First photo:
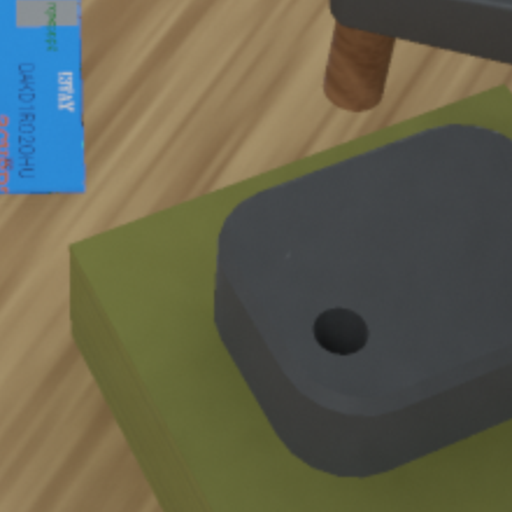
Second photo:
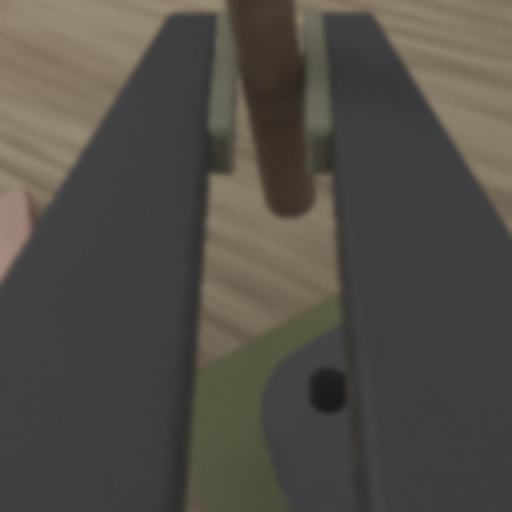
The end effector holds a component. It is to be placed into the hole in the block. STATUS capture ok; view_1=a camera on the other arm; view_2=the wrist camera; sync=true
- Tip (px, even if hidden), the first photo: [351, 93]
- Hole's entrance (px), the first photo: [340, 331]
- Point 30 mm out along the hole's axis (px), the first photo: [359, 200]
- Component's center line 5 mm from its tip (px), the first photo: [357, 66]
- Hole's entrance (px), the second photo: [328, 390]
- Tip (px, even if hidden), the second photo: [290, 198]
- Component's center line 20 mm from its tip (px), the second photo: [276, 109]
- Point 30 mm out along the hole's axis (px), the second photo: [312, 302]
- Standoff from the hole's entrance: 52.5 mm
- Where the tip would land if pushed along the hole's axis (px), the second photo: [321, 372]
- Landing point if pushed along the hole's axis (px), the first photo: [319, 336]

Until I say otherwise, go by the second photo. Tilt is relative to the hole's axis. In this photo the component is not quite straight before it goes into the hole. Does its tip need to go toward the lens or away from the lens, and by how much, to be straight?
Toward the lens, 3°

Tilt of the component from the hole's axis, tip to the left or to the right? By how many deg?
1° left

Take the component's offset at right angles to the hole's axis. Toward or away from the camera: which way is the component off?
Away from the camera

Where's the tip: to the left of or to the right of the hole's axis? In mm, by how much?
0.5 mm left

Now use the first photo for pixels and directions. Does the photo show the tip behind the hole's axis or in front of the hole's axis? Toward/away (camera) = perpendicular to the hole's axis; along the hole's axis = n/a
In front

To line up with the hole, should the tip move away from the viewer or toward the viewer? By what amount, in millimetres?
1.4 mm away
